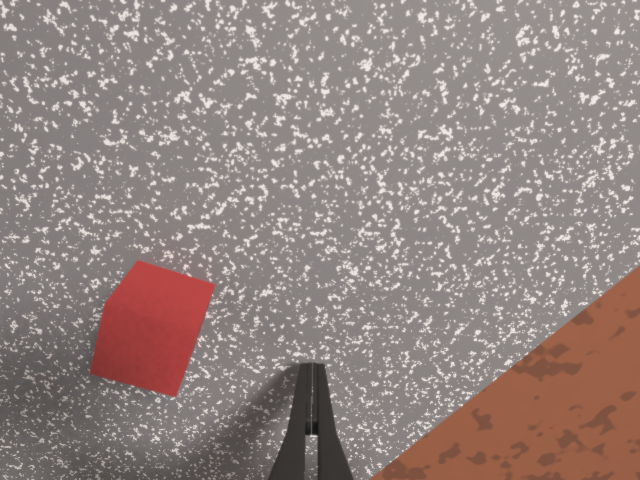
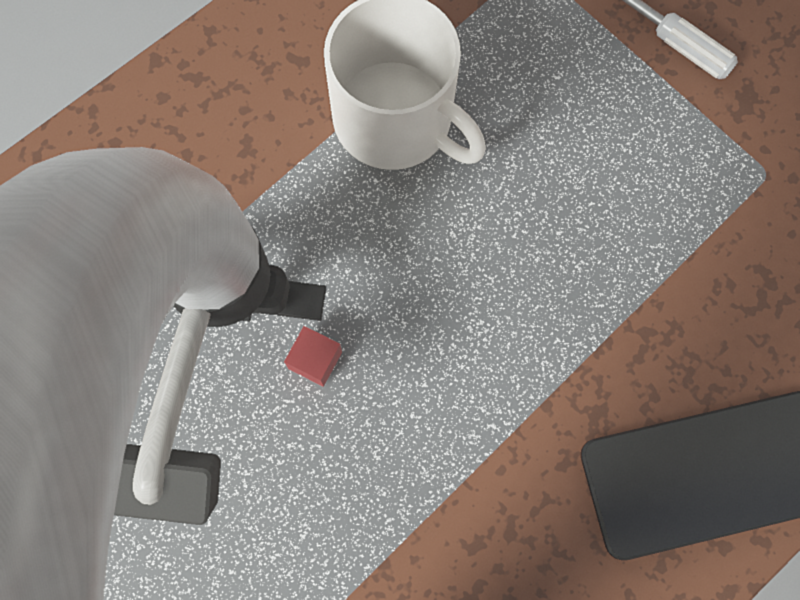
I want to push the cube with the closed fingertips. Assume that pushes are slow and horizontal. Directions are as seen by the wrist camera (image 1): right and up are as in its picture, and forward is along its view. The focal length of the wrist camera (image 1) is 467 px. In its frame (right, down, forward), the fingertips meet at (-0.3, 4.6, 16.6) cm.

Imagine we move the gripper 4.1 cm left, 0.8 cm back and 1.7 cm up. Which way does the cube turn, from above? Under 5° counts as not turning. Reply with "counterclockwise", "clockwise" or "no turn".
no turn

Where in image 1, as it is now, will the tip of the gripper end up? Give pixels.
(189, 326)

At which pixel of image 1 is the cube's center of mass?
(156, 326)
